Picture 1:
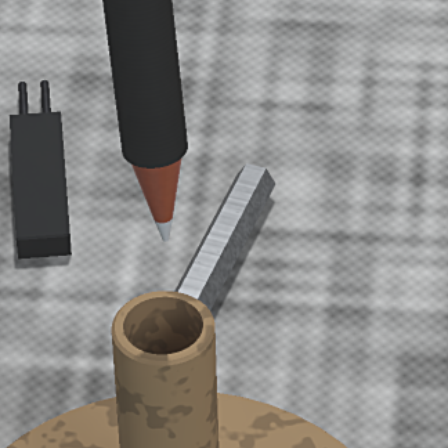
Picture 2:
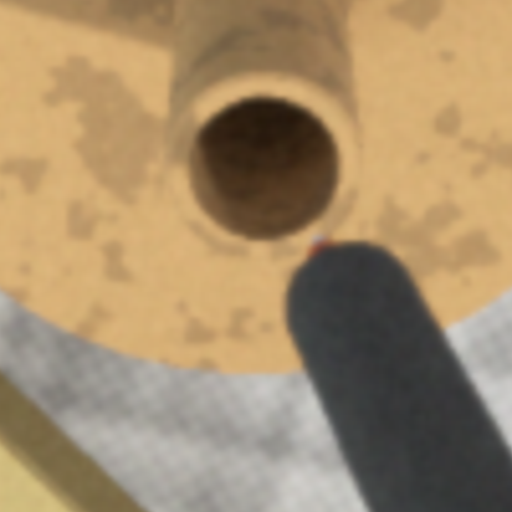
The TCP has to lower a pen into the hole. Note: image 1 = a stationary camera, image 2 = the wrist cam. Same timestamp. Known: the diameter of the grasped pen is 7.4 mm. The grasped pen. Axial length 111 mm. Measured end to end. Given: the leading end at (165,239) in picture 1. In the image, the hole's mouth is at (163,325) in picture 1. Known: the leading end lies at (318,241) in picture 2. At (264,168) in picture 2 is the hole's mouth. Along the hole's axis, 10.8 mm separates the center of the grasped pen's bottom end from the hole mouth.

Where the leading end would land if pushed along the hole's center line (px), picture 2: (314,186)
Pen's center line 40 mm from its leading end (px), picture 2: (433,467)
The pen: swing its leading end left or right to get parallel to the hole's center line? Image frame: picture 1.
Left
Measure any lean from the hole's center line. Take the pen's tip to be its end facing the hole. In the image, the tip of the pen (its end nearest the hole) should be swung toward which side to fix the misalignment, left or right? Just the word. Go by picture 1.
left
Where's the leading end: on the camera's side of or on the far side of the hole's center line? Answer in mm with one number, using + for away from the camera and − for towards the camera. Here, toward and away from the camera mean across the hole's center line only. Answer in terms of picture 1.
3.1
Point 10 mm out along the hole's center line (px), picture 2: (265,218)
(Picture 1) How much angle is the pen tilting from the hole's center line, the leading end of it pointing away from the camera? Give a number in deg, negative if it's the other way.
-6
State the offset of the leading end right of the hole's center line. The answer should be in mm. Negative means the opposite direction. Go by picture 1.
0.8
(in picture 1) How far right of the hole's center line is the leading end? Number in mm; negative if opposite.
0.8
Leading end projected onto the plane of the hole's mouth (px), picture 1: (169,305)
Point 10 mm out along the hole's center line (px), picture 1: (160,264)
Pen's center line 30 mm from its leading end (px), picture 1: (139,20)
